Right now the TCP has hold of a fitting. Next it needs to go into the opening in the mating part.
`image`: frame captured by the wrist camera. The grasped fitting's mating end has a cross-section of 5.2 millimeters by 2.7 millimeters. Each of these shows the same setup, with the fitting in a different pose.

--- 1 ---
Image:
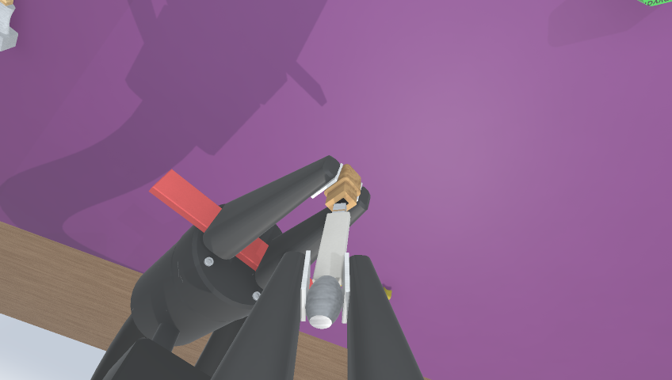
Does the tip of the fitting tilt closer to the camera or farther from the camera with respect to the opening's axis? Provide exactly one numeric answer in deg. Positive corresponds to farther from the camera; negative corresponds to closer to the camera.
0
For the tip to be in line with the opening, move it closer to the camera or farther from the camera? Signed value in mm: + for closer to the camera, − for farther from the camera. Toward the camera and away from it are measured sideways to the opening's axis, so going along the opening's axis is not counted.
0.0
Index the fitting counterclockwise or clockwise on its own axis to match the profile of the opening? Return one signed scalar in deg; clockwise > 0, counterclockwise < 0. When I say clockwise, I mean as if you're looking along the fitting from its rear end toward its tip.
-31
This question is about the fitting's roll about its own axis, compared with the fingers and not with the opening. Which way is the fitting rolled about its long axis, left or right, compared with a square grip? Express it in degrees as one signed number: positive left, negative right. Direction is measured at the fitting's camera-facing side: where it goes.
13
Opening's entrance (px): (340, 204)

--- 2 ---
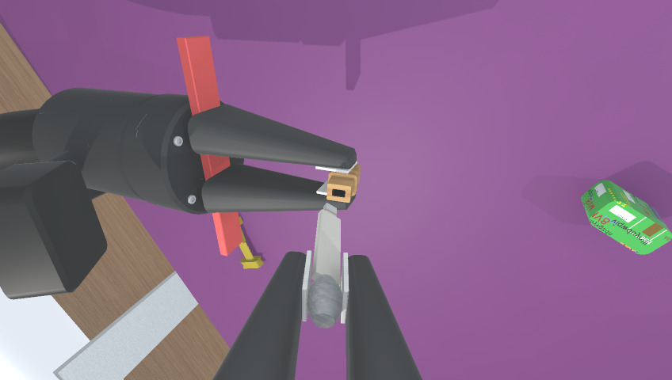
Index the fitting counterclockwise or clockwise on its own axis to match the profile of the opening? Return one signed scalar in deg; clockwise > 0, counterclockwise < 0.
-30
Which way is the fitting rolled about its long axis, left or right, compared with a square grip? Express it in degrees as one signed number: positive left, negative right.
-30
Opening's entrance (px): (338, 193)

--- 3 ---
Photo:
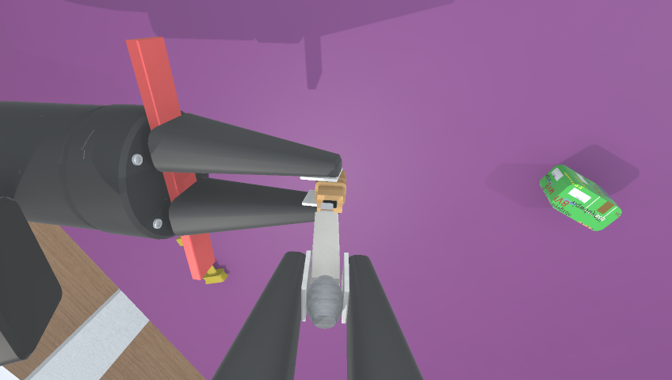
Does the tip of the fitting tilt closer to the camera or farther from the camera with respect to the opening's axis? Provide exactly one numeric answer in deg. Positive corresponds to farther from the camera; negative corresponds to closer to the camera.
-1
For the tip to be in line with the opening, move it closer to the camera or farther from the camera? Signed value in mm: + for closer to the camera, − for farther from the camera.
-0.4
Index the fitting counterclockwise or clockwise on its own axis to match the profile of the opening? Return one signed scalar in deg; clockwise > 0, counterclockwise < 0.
-2
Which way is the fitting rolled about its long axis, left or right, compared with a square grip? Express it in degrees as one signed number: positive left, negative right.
-2
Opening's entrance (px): (329, 204)

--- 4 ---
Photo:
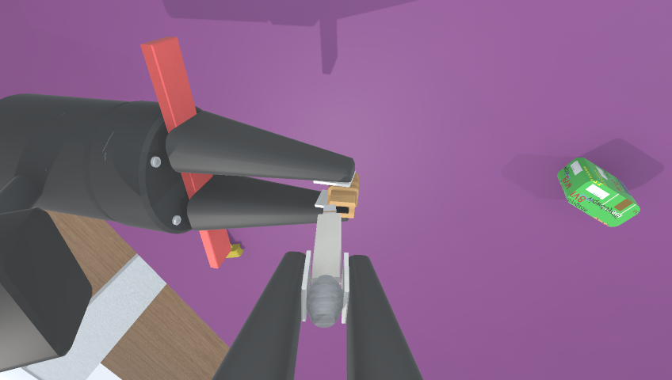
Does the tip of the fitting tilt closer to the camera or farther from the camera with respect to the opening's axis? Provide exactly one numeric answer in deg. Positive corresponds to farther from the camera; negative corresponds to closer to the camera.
6
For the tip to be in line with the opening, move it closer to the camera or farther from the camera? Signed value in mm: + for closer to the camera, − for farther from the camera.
-3.2
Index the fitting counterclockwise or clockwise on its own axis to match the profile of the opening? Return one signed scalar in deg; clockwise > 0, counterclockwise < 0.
7
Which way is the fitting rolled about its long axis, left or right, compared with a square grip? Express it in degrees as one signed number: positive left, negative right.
7
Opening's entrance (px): (341, 209)

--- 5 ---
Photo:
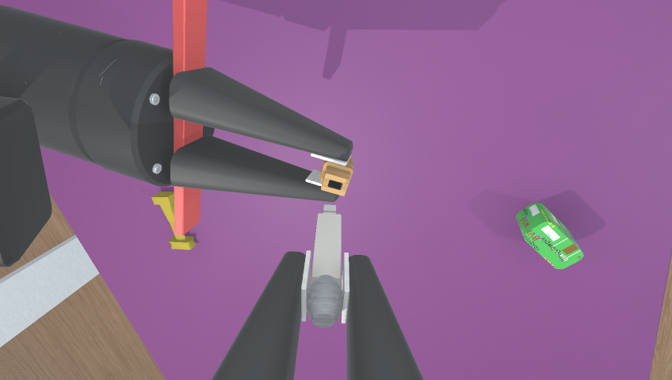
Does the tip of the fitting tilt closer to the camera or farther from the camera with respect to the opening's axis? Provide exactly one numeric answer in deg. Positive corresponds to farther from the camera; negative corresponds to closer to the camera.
-1
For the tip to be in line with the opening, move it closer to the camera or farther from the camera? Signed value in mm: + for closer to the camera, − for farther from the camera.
5.8
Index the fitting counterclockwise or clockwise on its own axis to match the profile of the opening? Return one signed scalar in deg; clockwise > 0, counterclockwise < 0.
13
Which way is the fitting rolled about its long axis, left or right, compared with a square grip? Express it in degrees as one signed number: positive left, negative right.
0
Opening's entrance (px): (335, 184)
